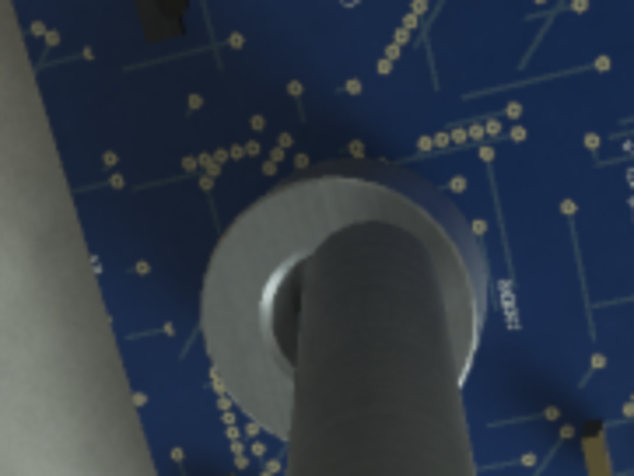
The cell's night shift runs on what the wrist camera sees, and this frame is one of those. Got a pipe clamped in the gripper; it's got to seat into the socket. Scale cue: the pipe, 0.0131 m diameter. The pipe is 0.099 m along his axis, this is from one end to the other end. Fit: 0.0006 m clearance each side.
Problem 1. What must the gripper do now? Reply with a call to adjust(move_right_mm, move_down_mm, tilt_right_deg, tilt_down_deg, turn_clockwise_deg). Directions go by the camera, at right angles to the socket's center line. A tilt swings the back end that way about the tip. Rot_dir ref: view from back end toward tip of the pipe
adjust(-5.3, 6.1, -9, -3, 0)
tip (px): [371, 289]
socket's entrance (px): [336, 321]
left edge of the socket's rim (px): [268, 318]
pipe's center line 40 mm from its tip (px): [378, 445]
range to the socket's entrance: 16.7 cm
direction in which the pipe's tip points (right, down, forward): [0.00, -0.46, 0.89]
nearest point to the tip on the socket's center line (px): [317, 349]
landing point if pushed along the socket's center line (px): [387, 264]
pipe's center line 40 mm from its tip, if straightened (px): [292, 413]
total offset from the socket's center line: 8 mm
